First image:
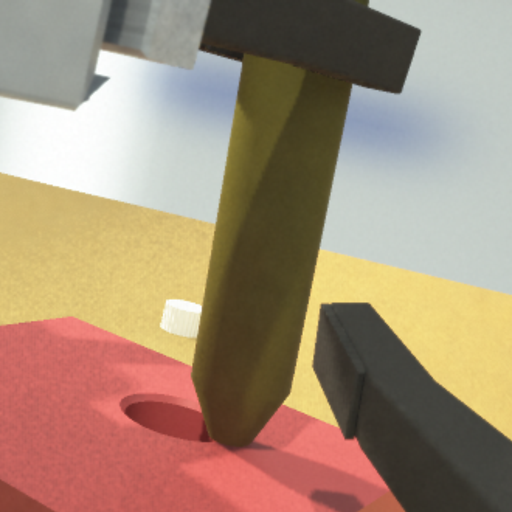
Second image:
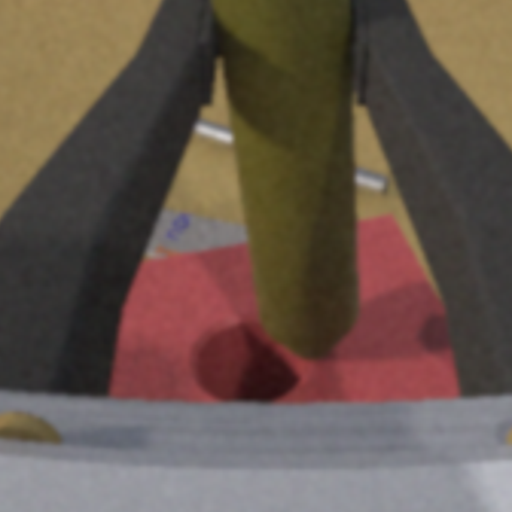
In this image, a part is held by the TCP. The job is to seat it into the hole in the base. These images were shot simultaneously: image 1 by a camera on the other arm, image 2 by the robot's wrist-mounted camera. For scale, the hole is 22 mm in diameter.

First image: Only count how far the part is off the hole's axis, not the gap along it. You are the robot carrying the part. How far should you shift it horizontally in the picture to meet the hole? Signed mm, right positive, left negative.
-11.3 mm
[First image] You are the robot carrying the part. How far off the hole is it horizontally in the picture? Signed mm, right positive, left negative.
+11.3 mm
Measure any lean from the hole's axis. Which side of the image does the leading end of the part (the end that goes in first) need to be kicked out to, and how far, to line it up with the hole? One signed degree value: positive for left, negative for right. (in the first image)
5°
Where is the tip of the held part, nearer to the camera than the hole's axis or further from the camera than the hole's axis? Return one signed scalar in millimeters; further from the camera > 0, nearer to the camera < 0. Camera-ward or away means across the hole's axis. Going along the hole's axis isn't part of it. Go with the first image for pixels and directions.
-5.8
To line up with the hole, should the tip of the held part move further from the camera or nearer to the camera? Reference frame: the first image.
Further
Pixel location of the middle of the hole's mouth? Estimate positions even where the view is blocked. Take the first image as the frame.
(177, 416)
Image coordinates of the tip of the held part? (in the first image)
(230, 438)
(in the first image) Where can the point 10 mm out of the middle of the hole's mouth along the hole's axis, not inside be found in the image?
(189, 371)
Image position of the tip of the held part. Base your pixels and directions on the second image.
(312, 344)
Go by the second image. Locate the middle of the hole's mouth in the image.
(250, 358)
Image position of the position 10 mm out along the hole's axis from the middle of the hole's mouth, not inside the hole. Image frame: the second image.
(248, 326)
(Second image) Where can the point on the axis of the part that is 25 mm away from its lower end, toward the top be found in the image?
(304, 263)
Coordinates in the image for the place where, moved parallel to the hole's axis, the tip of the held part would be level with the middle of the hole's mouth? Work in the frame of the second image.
(312, 345)
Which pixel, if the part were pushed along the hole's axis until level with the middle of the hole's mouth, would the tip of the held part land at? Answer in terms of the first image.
(229, 440)
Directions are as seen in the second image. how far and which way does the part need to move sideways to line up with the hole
12.4 mm left
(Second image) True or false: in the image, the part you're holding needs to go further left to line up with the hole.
True
